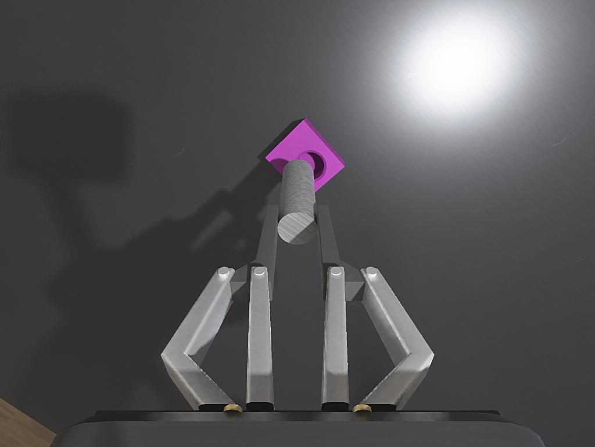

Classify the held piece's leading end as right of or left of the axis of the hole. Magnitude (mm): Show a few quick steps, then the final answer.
Tip at (298, 173), hole at (310, 166)
Gap along the axis ≈ 35.7 mm
Pushed straight in, it lands at (303, 163)
Its miss has a component of 6.9 px left
Scale that way ≈ 1.22 px/mm
Offset = 6.9 / 1.22 = 5.7 mm
Final answer: Left, 5.7 mm
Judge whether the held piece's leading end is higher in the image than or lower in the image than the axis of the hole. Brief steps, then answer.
Tip at (298, 173), hole at (310, 166)
Gap along the axis ≈ 35.7 mm
Pushed straight in, it lands at (303, 163)
Its miss has a component of 3.1 px up in the image
Scale that way ≈ 1.22 px/mm
Offset = 3.1 / 1.22 = 2.5 mm
Final answer: Higher
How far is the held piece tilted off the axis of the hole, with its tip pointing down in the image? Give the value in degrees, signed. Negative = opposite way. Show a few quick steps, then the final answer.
Tip at (298, 173)
50 mm back along its center line: (297, 212)
If it were straight, that would be at (287, 193)
The difference has a component of 19.2 px down in the image
At about 1.63 px/mm, that's 19.2 / 1.63 = 11.8 mm
Its rear end leans asin(11.8 / 50) = 14° that way, so its tip points up in the image
Final answer: -14
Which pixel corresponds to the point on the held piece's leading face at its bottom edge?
(298, 187)
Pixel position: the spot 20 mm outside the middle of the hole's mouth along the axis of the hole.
(307, 172)
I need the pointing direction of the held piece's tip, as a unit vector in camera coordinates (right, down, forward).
[0.01, -0.58, 0.81]
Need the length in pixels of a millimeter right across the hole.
1.2
